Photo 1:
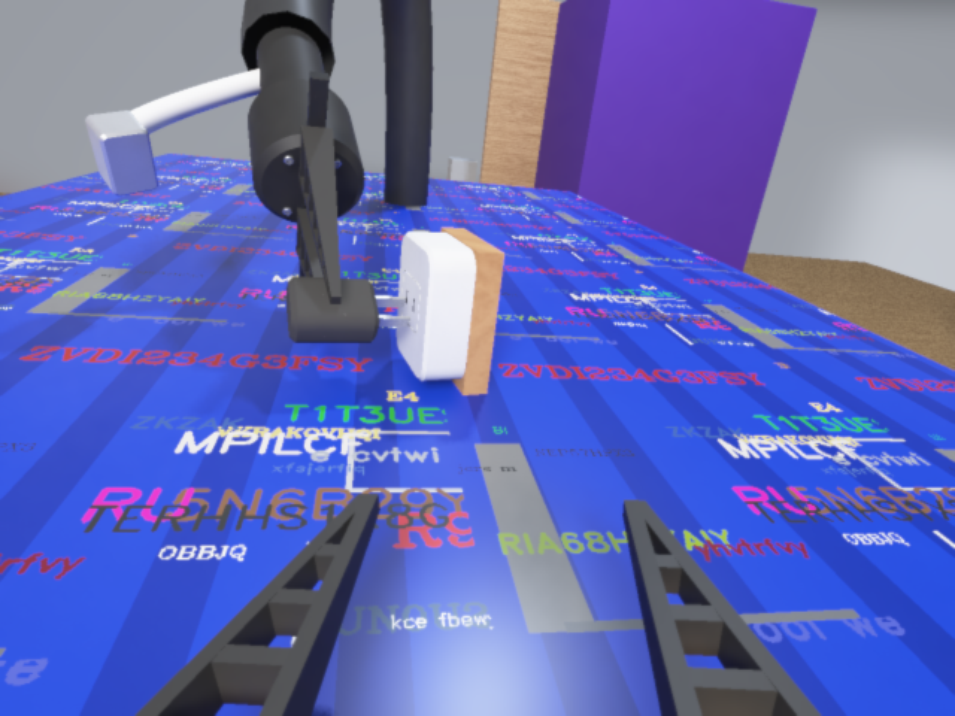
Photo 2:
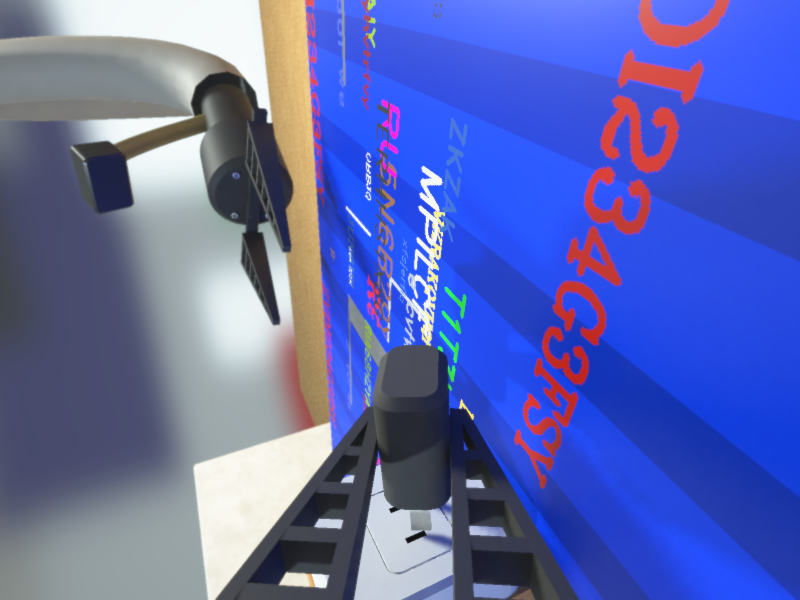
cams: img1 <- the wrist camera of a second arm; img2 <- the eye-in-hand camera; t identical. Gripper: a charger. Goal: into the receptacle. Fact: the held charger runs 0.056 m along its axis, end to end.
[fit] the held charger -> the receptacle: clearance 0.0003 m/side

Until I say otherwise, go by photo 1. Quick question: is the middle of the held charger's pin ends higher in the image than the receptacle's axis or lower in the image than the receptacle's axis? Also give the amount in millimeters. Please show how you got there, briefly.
Tip at (406, 311), receptacle at (410, 301)
Gap along the axis ≈ 1.4 mm
Pushed straight in, it lands at (409, 311)
Its miss has a component of 10.6 px toward the bottom of the picture
Scale that way ≈ 2.03 px/mm
Offset = 10.6 / 2.03 = 5.2 mm
Answer: lower, 5.2 mm

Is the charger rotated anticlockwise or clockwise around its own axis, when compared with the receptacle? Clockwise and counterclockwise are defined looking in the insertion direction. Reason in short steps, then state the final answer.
Across its tip, its midline runs from (404, 301) to (409, 322)
Matched to the receptacle, that would run from (403, 307) to (410, 316)
So it's rolled about 30° clockwise
Answer: clockwise

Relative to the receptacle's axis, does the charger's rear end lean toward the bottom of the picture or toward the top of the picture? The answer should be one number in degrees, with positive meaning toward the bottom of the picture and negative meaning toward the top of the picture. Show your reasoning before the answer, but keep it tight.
Tip at (406, 311)
50 mm back along its center line: (301, 309)
If it were straight, that would be at (301, 313)
The difference has a component of 3.7 px toward the top of the picture
At about 2.17 px/mm, that's 3.7 / 2.17 = 1.7 mm
Its rear end leans asin(1.7 / 50) = 2° that way, so its tip points toward the bottom of the picture
Answer: -2

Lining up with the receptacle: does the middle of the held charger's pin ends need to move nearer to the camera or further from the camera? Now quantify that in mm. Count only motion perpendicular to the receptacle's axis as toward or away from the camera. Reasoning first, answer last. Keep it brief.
Photo 1: tip at (406, 311), receptacle at (410, 301)
Photo 2: tip at (422, 512), receptacle at (407, 521)
Let g be the gap along the axis, d the offset away from photo 1's camera, and s the offset downward in photo 1
s ≈ 5.2 mm
In photo 1 it looks 1.8 mm out along the axis: 0.96 g + 0.27 d = 1.8
In photo 2 it looks 2.5 mm out along the axis: 0.65 g - 0.57 d + 0.51 s = 2.5
Solving: g = 1.4 mm, d = 1.8 mm
Answer: nearer, 1.8 mm

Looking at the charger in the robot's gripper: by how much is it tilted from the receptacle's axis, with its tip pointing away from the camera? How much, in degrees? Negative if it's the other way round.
+1
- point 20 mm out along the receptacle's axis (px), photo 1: (369, 301)
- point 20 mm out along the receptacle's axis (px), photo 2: (404, 474)
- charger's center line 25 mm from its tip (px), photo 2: (417, 453)
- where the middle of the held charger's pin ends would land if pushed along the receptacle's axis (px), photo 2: (422, 515)

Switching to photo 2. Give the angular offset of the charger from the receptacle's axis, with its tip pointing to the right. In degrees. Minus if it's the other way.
+2

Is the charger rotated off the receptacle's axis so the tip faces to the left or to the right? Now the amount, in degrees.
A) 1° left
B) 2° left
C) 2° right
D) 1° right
C
